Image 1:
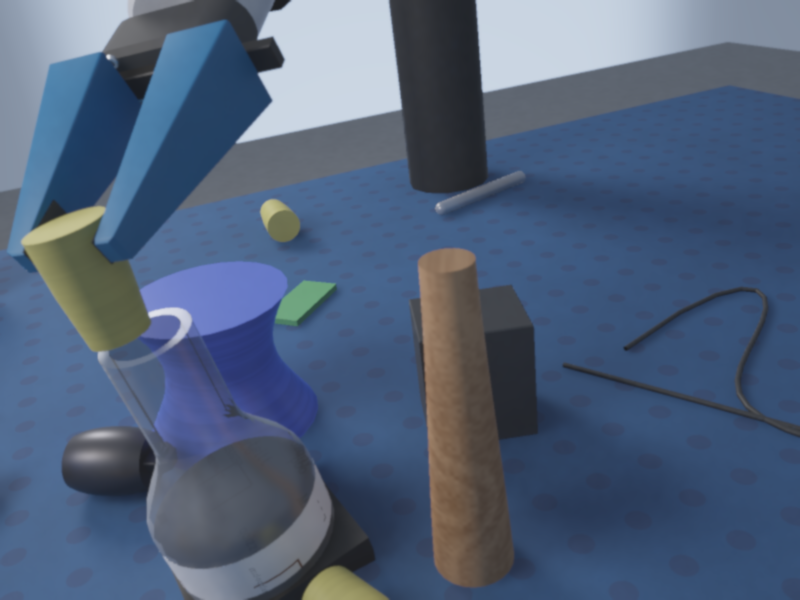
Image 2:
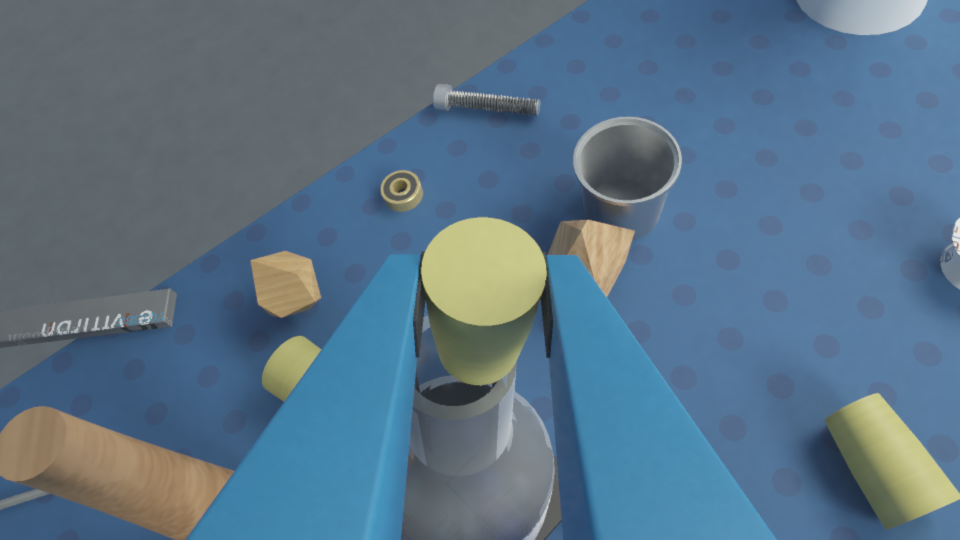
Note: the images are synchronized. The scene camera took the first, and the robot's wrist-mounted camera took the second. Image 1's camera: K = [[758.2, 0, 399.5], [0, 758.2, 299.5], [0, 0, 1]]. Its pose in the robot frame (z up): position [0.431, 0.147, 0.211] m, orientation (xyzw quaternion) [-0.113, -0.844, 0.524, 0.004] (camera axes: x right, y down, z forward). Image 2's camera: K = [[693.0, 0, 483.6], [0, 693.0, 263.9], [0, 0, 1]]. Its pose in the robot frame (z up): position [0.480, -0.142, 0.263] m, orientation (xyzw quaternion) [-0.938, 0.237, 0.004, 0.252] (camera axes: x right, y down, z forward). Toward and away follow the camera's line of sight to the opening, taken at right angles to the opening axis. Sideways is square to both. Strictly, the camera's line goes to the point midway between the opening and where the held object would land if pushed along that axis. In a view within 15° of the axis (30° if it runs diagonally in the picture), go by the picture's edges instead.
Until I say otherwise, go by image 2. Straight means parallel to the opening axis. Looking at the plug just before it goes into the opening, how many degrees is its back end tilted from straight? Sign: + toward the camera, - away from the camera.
+5°
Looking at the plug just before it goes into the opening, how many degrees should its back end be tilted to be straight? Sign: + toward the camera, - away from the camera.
-5°
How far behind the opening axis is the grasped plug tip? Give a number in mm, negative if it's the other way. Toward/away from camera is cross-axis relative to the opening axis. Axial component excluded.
2
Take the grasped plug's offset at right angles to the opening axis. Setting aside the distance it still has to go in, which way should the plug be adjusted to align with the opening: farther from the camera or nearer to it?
Nearer
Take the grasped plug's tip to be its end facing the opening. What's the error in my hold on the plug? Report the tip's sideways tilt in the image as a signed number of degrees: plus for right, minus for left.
-2°
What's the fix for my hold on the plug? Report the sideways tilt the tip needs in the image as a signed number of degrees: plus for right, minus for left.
2°
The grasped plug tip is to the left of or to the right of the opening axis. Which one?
right
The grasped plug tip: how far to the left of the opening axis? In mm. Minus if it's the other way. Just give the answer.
-6
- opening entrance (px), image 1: [145, 336]
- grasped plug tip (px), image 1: [120, 334]
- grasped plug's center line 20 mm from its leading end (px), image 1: [92, 278]
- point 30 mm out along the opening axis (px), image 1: [100, 257]
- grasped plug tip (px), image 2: [478, 346]
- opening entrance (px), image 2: [454, 361]
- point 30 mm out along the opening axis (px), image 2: [450, 295]
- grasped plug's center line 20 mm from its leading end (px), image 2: [481, 309]
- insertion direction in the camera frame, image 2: [0.00, 0.59, 0.81]
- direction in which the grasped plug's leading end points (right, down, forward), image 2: [-0.04, 0.51, 0.86]
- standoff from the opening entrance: 4 mm
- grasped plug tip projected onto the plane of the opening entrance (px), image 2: [478, 353]
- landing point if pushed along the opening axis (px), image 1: [126, 342]
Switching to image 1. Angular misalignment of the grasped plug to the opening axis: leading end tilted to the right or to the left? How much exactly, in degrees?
left, 2°
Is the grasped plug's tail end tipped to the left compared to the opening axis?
no
